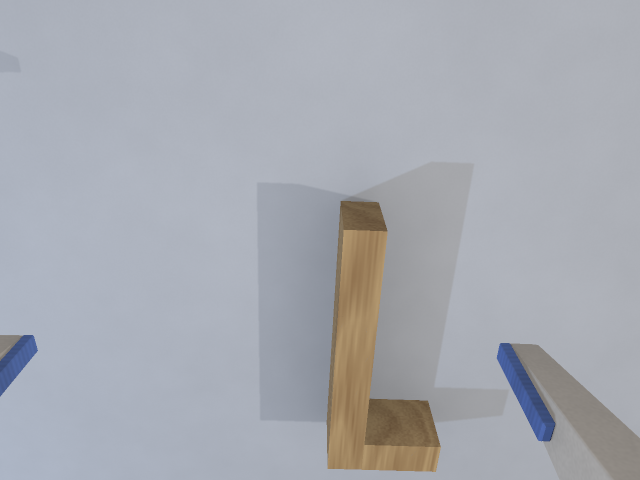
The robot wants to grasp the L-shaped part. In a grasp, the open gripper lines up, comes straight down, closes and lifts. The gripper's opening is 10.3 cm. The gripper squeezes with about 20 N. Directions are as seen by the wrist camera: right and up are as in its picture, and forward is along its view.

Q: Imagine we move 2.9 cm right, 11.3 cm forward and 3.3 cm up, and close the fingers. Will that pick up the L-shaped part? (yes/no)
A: yes

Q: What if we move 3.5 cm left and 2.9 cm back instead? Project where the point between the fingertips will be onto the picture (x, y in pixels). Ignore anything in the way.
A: (34, 384)

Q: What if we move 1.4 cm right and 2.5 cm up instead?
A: (332, 235)

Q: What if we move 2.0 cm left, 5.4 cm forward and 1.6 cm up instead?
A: (226, 262)

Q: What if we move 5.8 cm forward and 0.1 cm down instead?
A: (286, 311)
